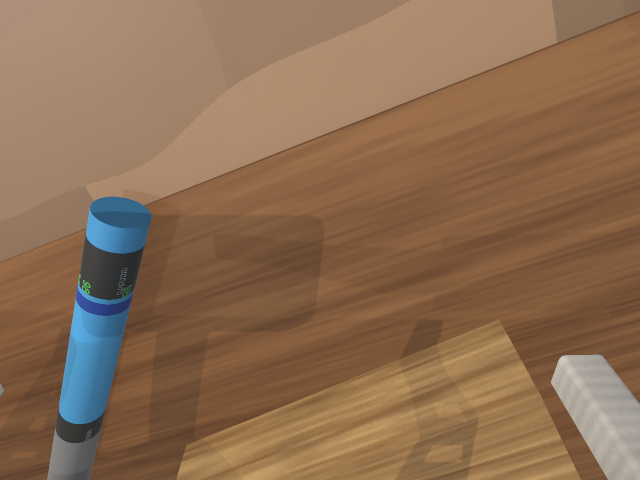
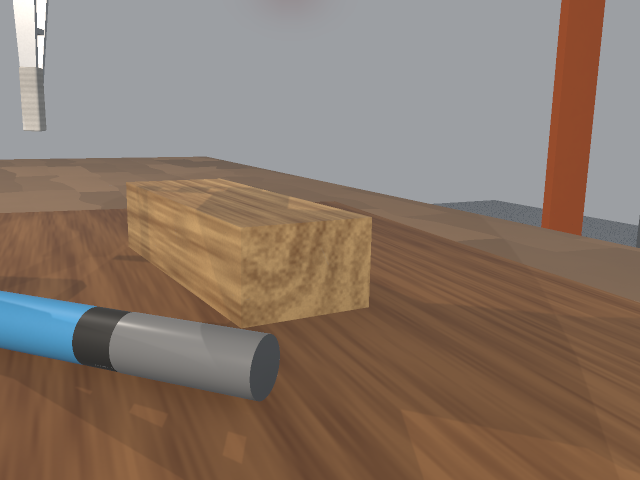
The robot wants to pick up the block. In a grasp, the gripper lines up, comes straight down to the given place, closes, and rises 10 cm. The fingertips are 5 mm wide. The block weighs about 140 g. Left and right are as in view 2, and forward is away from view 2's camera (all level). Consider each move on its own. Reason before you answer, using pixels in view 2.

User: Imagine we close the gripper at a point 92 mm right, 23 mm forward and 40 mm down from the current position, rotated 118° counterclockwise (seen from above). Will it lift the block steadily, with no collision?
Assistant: Open fingertips: (93, 241) and (333, 222)
Their height above the table: 18 mm
Way in: clear.
The fingers overlap it by 15 mm from their tips.
Width at the pads: 49 mm
Once gripped, the pads press on it head-on.
Weight: about 140 g
Center of mass: (228, 234), 1 mm horizontally from the middle of where it's gripped
The pads can hold that.
Answer: Yes.

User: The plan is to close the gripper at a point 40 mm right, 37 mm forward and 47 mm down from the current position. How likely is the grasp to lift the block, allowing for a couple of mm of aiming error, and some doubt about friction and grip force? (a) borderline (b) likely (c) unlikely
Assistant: Open fingertips: (143, 219) and (71, 267)
Their height above the table: 11 mm
Way in: clear.
The fingers overlap it by 22 mm from their tips.
They meet a corner or a slope.
That's too steep for friction to hold.
Answer: c

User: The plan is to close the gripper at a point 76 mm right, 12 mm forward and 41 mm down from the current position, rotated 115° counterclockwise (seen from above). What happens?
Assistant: Open fingertips: (39, 247) and (301, 229)
Their height above the table: 17 mm
Way in: clear.
The fingers overlap it by 16 mm from their tips.
Width at the pads: 49 mm
Once gripped, the pads press on it head-on.
Weight: about 140 g
Center of mass: (228, 234), 4 mm horizontally from the middle of where it's gripped
The pads can hold that.
Answer: It's held firmly, and lifts cleanly.

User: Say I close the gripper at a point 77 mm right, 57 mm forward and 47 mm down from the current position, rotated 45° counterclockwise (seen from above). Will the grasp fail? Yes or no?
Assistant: Open fingertips: (143, 217) and (279, 249)
Their height above the table: 11 mm
Way in: a finger hits the block at (275, 201).
Answer: Yes

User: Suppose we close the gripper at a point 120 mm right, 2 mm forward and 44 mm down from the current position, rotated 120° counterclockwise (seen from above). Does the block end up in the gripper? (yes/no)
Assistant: Open fingertips: (152, 268) and (394, 241)
Their height above the table: 14 mm
Way in: clear.
The fingers overlap it by 19 mm from their tips.
Width at the pads: 50 mm
Once gripped, the pads press on it about 5° from head-on.
Weight: about 140 g
Center of mass: (228, 234), 33 mm horizontally from the middle of where it's gripped
The pads can hold that.
Answer: yes
